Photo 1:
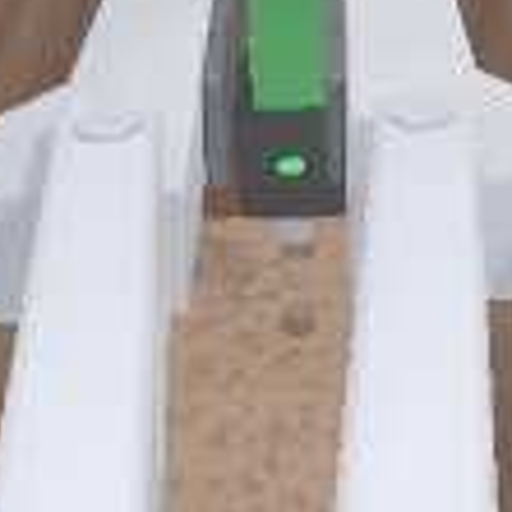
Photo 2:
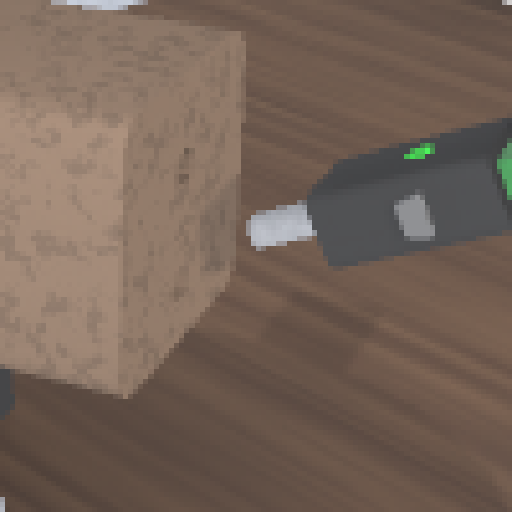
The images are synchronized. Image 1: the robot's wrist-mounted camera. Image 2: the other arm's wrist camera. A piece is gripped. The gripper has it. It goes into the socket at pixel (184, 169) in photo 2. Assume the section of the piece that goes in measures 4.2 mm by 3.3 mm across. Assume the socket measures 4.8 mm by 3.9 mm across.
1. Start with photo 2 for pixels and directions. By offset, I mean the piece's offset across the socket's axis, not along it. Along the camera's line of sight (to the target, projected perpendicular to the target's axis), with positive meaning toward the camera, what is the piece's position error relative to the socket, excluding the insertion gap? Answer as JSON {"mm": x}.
{"mm": -3}
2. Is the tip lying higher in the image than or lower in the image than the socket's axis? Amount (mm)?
5 mm lower
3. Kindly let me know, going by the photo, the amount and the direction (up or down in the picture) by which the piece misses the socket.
Down, 5 mm
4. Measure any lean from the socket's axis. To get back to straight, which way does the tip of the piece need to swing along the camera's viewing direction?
Toward the camera
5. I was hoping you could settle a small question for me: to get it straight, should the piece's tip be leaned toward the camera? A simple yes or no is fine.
Yes
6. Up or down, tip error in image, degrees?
Down 22°
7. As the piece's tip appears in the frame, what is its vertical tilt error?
Tip tilted down
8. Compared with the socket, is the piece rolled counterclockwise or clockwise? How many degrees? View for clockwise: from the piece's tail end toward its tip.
Hard to tell from this view: somewhere between 16 degrees clockwise and 18 degrees counterclockwise. A closer look or another angle would help.
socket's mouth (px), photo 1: (296, 323)
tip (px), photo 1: (294, 228)
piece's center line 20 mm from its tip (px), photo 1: (292, 134)
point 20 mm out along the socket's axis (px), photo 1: (292, 172)
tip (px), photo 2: (257, 232)
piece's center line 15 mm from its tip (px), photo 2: (384, 202)
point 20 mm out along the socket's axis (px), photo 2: (363, 204)
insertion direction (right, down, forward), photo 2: [-0.89, -0.19, 0.42]
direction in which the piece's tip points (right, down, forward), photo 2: [-0.79, 0.22, 0.57]
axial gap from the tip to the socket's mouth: 9 mm
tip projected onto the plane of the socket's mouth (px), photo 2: (183, 217)
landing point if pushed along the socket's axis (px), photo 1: (296, 291)
